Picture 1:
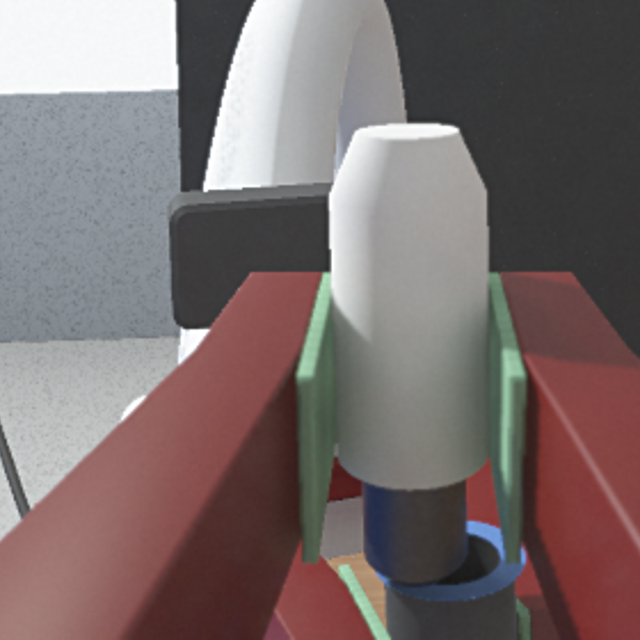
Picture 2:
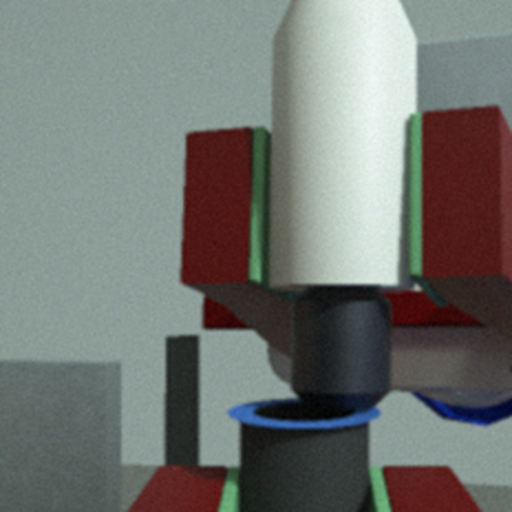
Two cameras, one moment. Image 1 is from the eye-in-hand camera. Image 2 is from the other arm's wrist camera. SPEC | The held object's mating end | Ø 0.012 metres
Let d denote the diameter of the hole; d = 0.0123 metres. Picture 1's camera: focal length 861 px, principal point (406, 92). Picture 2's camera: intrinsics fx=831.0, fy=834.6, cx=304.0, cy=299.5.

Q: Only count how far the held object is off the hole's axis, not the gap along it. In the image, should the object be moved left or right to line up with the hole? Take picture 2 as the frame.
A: Left
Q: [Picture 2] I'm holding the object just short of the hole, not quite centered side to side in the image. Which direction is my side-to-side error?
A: Rightward.
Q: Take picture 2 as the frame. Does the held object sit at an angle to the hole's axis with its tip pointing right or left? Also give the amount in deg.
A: 0 deg
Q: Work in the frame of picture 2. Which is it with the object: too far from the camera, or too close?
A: Too far from the camera, 1 mm.
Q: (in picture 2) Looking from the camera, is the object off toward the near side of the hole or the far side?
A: Far side
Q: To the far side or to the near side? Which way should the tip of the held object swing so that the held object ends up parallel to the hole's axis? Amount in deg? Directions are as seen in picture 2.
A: far side, 6 deg
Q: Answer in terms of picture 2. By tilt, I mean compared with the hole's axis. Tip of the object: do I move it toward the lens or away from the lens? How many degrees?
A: Away from the lens, 6°
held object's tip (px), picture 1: (415, 563)
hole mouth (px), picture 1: (448, 556)
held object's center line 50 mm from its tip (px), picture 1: (406, 136)
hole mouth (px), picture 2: (304, 411)
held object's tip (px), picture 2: (340, 405)
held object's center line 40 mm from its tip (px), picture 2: (343, 73)
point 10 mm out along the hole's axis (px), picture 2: (304, 327)
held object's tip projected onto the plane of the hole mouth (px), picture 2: (340, 410)
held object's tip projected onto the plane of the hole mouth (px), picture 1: (416, 568)
